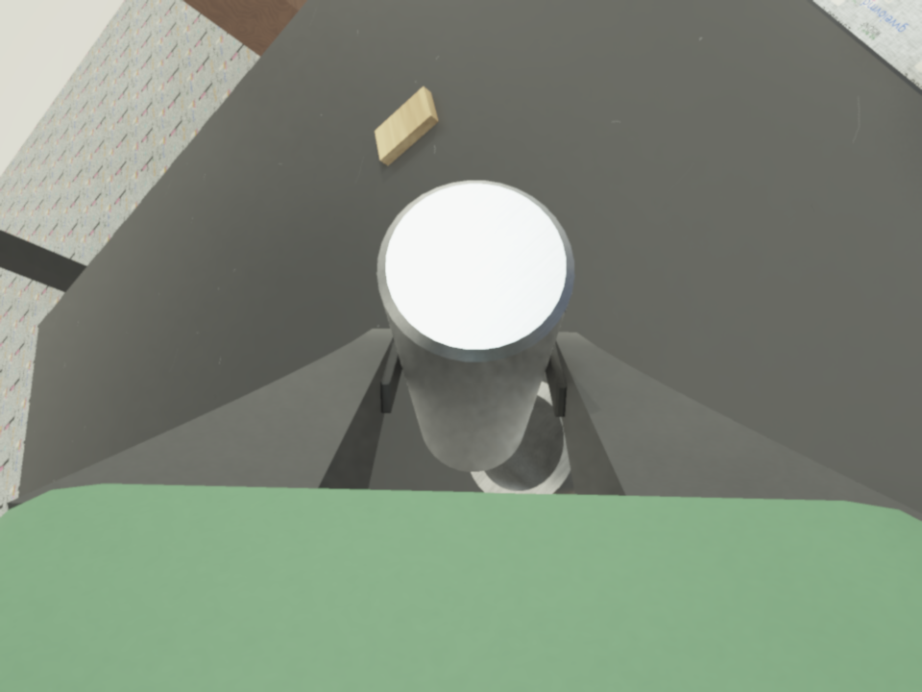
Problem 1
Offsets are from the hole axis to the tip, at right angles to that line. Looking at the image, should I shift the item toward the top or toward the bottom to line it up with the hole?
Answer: Shift it toward the bottom of the image.
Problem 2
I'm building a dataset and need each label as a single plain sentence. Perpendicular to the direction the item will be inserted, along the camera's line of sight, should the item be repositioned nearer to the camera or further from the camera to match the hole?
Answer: It should be repositioned nearer to the camera.
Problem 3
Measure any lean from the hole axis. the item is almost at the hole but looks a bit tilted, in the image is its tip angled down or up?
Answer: its tip is angled down.
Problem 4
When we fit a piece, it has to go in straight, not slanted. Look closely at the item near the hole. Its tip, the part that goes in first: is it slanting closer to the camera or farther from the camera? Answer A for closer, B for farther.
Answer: B
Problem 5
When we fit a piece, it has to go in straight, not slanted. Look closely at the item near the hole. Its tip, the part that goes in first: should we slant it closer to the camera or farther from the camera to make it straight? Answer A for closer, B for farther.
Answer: A
